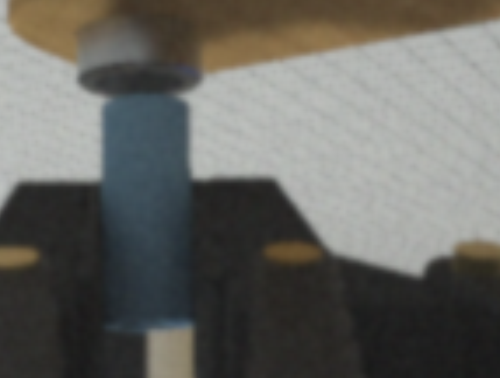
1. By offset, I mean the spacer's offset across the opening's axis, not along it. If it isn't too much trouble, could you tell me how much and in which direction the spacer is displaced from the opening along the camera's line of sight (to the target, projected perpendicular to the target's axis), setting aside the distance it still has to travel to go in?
3 mm toward the camera
